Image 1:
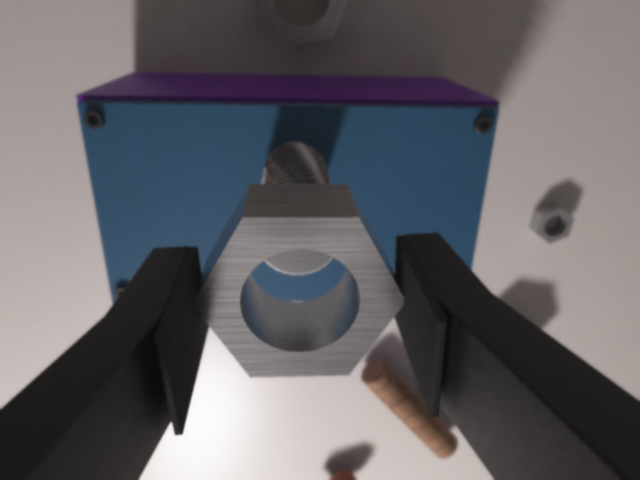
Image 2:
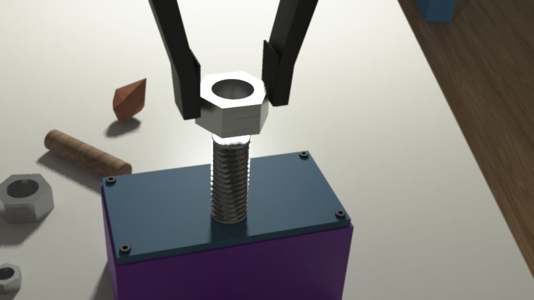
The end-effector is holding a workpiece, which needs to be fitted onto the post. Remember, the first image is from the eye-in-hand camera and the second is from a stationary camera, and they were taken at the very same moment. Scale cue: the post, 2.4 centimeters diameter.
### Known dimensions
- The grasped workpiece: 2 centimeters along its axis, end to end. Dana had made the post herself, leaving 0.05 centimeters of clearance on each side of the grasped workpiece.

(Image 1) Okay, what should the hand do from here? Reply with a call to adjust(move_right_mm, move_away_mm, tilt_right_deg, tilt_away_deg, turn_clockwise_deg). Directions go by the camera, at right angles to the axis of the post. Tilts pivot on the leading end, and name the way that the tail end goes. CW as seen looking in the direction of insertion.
adjust(0.2, -0.2, 0, 0, 0)
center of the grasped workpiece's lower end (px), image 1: [298, 258]
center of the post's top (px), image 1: [298, 237]
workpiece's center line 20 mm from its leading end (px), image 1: [300, 302]
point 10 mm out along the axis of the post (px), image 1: [298, 254]
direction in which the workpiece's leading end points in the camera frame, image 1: [-0.06, -0.42, 0.91]
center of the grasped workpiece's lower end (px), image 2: [232, 119]
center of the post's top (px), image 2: [231, 136]
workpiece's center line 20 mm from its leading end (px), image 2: [232, 89]
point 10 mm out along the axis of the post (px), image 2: [231, 122]
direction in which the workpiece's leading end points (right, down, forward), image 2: [-0.05, 0.83, 0.56]
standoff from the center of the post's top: 11.7 mm
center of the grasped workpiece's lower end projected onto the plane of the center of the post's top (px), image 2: [231, 136]
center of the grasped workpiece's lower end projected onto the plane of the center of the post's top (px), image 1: [297, 238]
